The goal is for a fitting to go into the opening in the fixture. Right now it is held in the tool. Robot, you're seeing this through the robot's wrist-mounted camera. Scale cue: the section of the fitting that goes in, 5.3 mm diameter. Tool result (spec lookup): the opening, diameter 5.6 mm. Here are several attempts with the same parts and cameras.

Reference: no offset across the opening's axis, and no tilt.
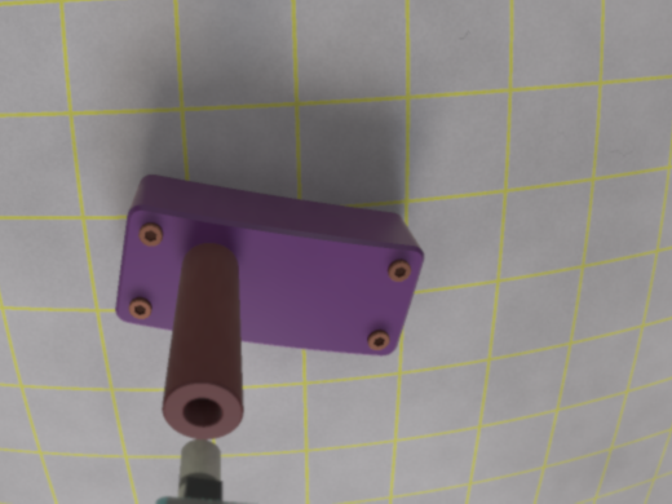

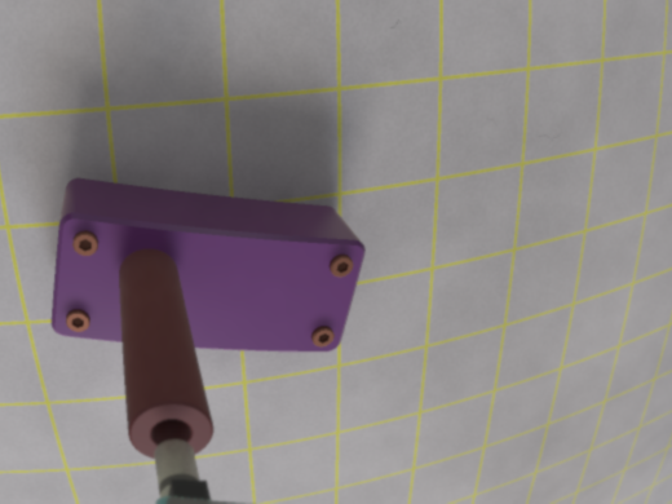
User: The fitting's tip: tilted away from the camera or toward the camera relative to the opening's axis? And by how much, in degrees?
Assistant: toward, 0.1°
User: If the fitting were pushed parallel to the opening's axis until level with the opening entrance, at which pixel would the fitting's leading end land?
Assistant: (170, 433)

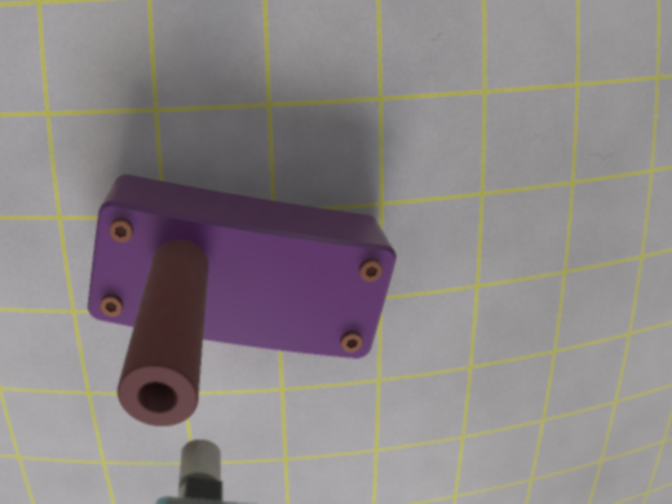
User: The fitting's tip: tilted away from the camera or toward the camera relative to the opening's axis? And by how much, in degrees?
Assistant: toward, 2.4°
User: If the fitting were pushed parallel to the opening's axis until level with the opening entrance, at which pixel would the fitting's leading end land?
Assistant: (203, 413)

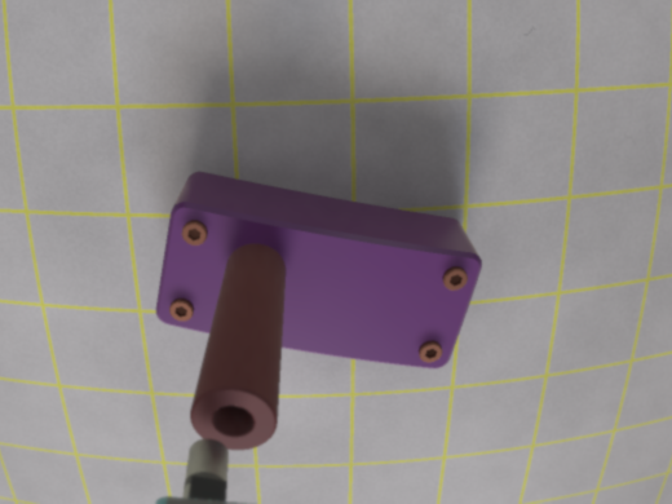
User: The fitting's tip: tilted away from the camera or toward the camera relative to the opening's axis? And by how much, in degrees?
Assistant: toward, 0.2°
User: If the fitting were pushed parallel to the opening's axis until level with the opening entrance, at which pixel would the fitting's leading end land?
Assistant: (211, 437)

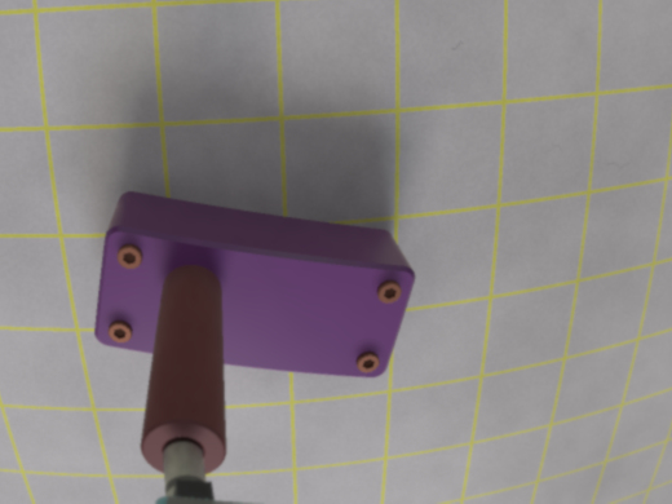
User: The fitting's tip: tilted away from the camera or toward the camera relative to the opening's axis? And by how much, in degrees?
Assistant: away, 0.9°
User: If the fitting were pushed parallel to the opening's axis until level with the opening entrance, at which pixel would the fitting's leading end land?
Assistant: (183, 443)

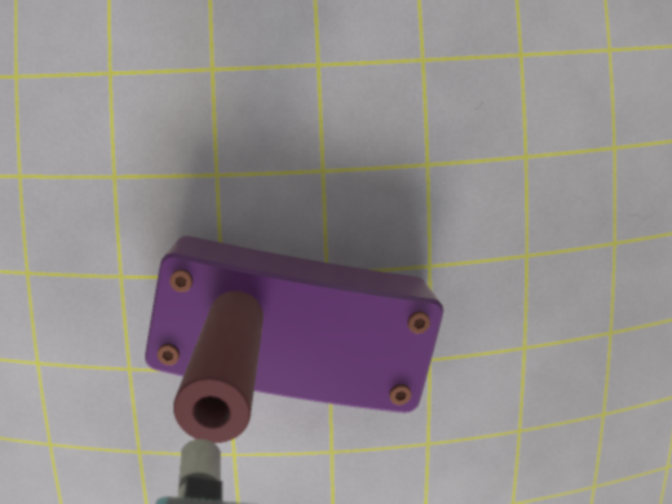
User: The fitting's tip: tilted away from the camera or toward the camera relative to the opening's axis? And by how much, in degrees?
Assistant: toward, 11.4°
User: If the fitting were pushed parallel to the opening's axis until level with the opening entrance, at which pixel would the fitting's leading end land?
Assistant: (211, 412)

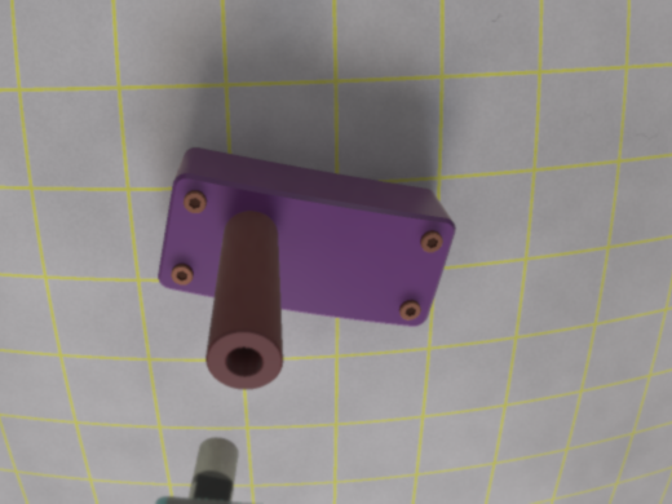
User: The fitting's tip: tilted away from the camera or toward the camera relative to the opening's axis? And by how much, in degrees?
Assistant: toward, 0.5°
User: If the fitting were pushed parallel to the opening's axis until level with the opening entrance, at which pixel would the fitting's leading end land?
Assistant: (225, 378)

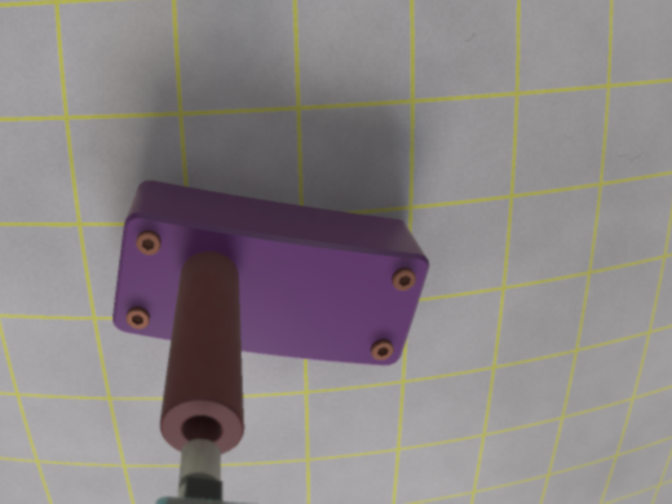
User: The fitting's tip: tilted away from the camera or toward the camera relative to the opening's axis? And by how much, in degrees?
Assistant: 0.0°
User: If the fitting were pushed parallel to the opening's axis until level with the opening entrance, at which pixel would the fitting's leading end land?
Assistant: (202, 430)
